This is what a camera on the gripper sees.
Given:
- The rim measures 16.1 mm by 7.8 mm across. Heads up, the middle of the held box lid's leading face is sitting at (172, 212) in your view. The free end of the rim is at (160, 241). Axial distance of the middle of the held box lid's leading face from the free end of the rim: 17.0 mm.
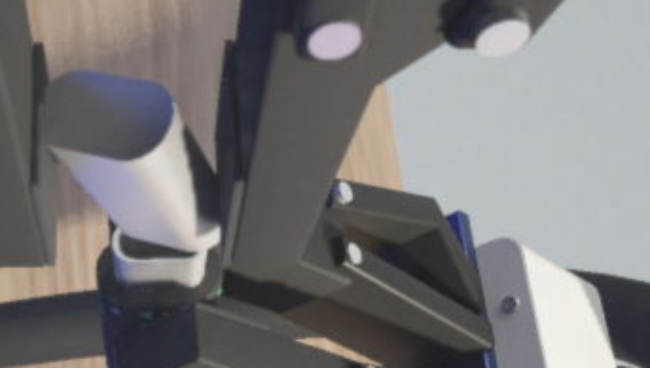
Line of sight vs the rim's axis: 29°
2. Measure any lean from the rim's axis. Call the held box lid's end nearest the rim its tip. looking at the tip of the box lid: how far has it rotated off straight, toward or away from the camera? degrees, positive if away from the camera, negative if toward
+5°
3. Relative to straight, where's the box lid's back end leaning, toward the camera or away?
It's leaning toward the camera.
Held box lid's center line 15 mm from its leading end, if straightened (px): (175, 153)
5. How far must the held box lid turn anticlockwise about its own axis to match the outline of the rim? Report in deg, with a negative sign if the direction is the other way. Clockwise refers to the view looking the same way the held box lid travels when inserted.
24
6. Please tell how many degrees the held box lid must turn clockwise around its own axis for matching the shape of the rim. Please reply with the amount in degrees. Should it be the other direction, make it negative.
-24
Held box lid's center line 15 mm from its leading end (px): (137, 164)
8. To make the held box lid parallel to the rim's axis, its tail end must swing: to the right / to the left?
Right
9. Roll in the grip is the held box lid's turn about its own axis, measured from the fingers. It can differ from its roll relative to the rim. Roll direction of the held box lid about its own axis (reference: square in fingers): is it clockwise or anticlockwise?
Clockwise
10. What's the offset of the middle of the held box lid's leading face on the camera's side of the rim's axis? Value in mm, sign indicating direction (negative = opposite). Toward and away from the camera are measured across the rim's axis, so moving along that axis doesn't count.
5
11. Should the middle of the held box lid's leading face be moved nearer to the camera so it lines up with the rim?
No
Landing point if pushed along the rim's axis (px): (170, 265)
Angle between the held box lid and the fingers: 20°
